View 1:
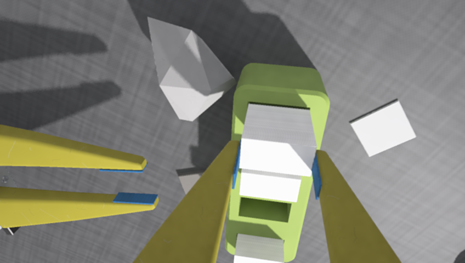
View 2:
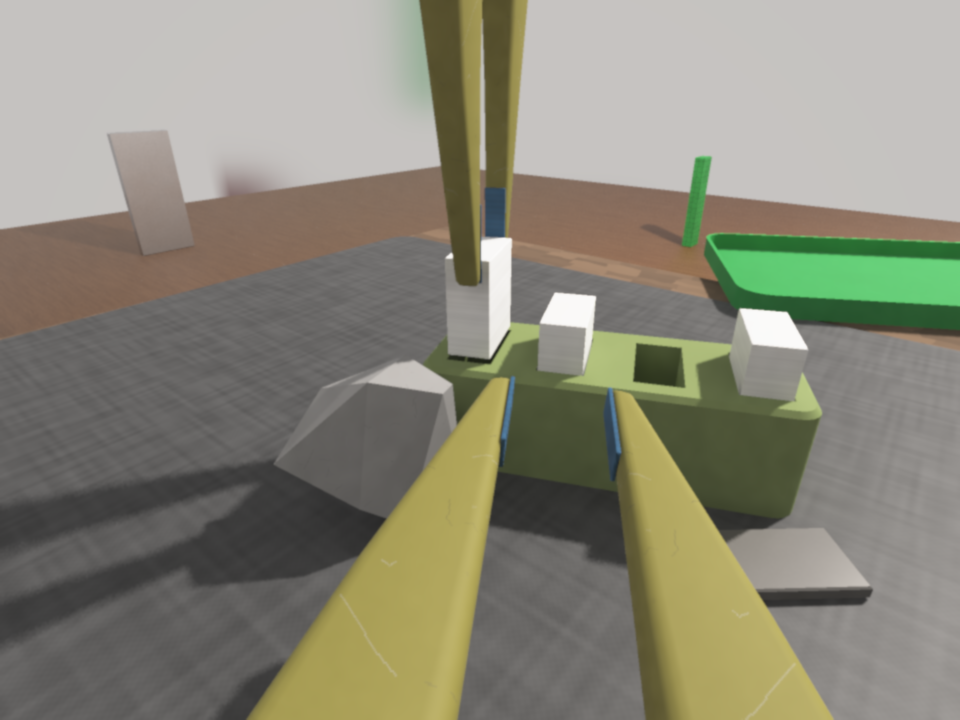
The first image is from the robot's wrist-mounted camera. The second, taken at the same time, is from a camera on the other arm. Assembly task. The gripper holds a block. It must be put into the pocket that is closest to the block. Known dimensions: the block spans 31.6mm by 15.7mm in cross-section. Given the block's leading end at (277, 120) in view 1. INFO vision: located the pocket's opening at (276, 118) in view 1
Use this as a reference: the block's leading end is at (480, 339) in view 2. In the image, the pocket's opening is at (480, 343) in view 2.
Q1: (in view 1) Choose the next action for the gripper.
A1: It's lined up and straight, so push it straight in.
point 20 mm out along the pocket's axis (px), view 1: (276, 137)
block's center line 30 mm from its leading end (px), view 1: (276, 150)
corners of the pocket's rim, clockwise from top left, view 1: (247, 101), (310, 107), (305, 135), (245, 128)
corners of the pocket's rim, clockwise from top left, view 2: (472, 326), (511, 330), (490, 364), (446, 359)
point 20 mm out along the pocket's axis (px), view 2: (480, 294)
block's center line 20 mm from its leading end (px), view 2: (480, 290)
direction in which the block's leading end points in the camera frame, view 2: [0.01, 0.90, 0.44]
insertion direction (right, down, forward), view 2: [0.01, 0.90, 0.44]
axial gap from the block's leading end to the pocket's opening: 0.17 cm
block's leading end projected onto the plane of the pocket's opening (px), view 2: (480, 343)
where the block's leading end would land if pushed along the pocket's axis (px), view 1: (277, 118)
